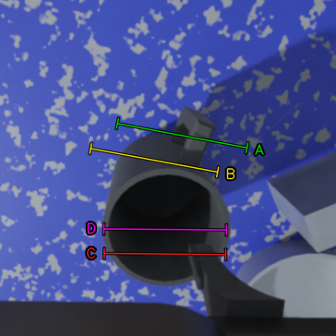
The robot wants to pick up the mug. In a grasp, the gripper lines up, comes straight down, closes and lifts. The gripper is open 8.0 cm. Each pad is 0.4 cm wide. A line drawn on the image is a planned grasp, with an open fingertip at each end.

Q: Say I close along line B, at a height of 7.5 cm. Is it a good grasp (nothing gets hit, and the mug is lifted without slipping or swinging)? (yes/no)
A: yes
